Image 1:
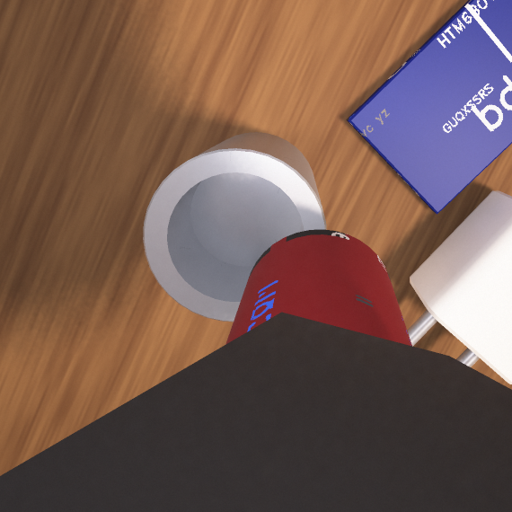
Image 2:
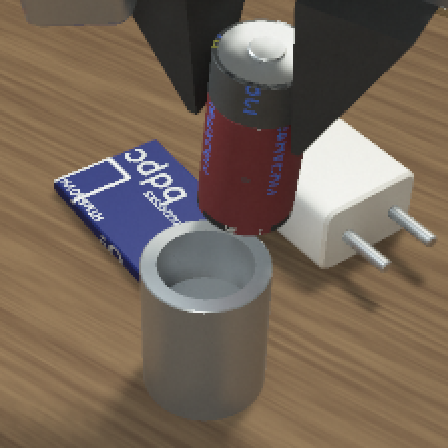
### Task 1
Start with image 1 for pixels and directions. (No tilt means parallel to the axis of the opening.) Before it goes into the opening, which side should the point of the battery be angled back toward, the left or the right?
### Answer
It should be angled back toward the left.
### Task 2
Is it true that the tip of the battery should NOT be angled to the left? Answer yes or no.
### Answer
no
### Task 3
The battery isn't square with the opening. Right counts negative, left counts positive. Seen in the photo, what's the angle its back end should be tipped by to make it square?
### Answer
-3°
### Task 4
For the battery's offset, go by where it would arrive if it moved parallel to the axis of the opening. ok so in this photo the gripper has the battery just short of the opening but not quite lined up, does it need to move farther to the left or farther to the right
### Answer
farther to the left
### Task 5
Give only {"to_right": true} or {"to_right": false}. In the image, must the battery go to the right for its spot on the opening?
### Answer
{"to_right": false}
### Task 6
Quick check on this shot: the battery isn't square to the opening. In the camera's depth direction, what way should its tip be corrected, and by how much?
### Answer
Away from the camera, 5°
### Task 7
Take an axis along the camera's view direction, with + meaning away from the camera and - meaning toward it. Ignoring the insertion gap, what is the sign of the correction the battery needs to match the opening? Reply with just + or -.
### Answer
-
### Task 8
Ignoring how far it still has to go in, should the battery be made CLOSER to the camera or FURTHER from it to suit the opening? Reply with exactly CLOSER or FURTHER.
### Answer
CLOSER
